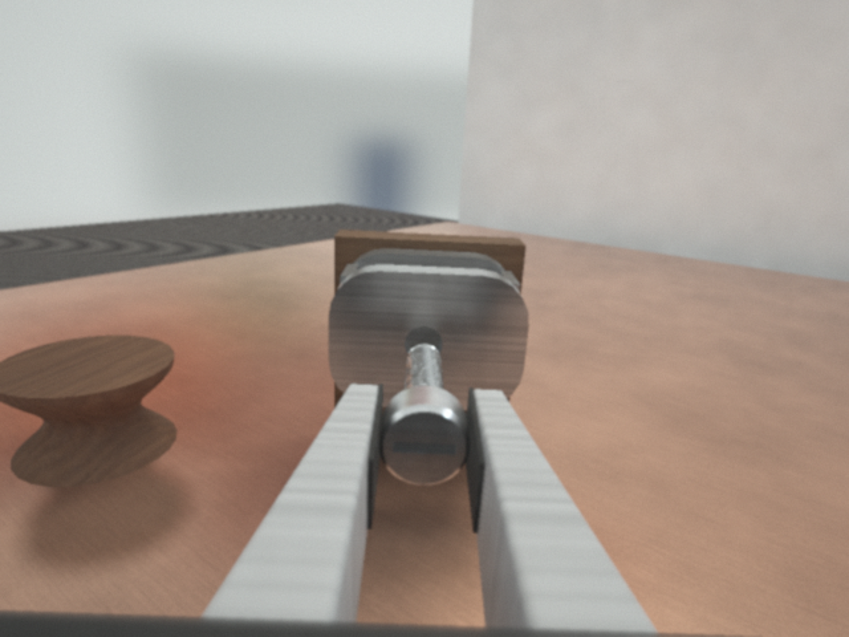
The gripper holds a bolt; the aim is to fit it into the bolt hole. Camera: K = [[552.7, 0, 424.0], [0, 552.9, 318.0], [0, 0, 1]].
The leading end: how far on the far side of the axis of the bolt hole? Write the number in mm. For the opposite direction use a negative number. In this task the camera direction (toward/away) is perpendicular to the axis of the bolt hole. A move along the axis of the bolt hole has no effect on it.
-0.8

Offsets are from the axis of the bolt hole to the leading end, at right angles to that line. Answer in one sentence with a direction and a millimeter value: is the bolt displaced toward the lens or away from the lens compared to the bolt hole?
It is displaced 0.8 mm toward the lens.

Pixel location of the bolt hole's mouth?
(423, 344)

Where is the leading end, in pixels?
(424, 359)

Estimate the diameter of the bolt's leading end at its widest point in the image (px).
33 px

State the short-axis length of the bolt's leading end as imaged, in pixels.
31 px

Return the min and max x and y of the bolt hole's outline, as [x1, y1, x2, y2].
[404, 326, 442, 362]

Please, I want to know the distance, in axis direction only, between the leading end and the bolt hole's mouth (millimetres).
11.8 mm

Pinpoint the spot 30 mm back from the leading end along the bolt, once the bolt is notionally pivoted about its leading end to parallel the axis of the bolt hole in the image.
(424, 423)

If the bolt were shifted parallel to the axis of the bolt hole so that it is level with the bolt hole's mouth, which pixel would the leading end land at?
(423, 341)
